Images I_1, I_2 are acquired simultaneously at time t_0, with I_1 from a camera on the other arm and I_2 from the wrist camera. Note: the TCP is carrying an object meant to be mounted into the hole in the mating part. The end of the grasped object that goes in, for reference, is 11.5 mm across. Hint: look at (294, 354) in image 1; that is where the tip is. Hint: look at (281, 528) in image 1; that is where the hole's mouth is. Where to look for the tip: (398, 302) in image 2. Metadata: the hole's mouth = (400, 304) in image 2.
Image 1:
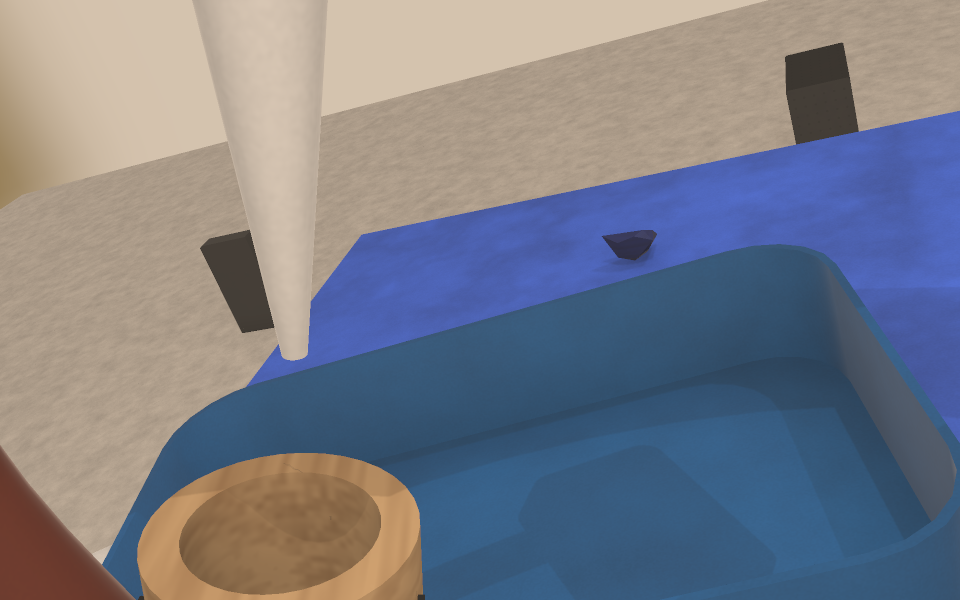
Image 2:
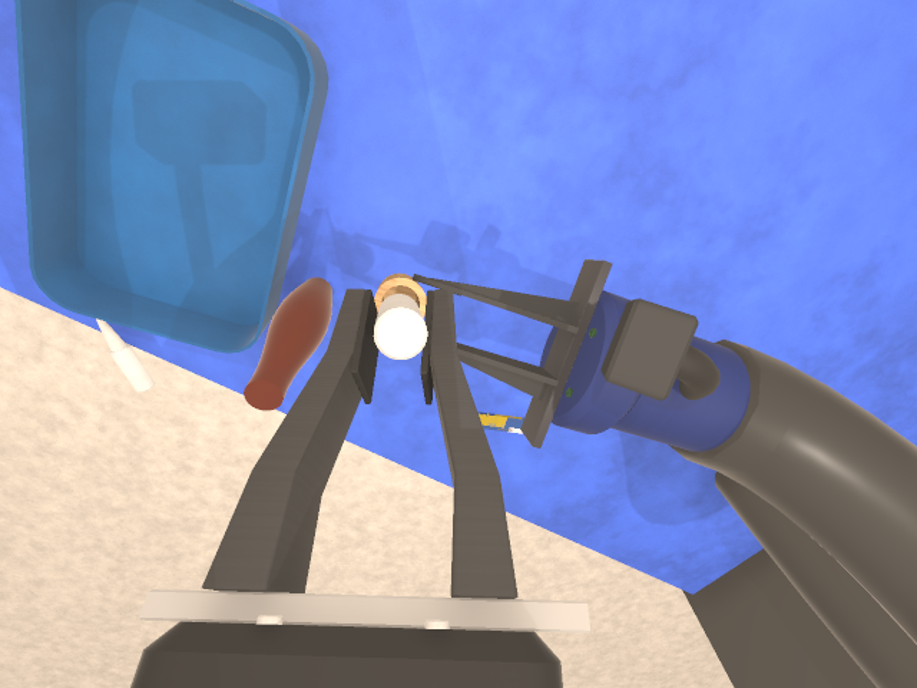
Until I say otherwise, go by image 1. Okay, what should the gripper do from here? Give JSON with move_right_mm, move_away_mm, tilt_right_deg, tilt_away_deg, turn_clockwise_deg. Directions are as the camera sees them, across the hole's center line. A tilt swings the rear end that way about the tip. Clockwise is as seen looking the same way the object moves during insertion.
{"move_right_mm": -2.8, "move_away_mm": -1.5, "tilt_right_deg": 0, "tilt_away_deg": 0, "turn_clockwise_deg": 0}
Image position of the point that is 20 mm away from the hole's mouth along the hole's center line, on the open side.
(260, 338)
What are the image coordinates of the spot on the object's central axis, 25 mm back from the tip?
(268, 75)
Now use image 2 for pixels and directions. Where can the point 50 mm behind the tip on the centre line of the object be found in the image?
(399, 319)
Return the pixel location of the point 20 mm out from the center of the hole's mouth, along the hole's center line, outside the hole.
(401, 309)
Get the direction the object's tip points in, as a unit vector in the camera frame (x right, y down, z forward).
[-0.14, -0.21, 0.97]
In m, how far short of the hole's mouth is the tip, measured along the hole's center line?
0.0174 m
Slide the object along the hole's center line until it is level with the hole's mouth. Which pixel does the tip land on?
(398, 298)
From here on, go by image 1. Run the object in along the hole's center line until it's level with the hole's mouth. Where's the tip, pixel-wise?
(310, 514)
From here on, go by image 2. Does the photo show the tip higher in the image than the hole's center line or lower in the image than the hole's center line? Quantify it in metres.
Higher, 0.0029 m
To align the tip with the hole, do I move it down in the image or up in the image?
Down
